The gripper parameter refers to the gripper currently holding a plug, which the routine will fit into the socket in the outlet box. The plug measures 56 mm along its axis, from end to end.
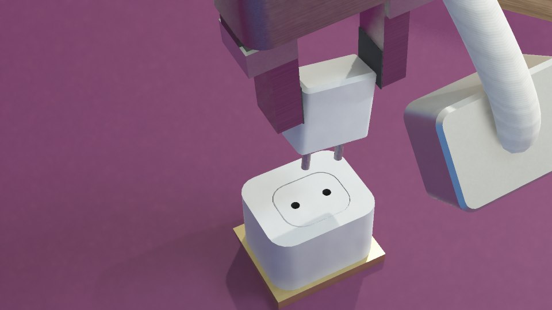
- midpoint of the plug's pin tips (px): (321, 163)
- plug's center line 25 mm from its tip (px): (326, 124)
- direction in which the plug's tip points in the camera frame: [-0.05, 0.78, 0.63]
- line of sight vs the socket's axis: 40°
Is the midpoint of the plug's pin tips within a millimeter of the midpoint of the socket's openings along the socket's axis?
no
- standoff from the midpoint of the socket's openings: 29 mm
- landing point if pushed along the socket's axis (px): (321, 200)
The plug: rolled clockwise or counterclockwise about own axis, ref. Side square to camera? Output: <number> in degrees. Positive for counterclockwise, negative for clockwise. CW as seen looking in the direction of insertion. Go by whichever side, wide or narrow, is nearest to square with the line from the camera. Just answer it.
34
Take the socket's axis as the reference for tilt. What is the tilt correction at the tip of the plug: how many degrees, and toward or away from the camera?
8° away from the camera
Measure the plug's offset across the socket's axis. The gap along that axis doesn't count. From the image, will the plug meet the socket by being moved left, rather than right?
Yes
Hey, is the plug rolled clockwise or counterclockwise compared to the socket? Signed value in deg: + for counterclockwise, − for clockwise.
0
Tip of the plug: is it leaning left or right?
Left.
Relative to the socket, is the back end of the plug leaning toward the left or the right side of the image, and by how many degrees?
Toward the right side, 5 degrees
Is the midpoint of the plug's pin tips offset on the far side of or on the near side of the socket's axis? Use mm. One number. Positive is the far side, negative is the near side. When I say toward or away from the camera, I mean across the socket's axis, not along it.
-1
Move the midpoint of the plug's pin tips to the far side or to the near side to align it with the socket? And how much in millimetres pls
1 mm to the far side
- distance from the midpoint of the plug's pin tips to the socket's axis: 5 mm
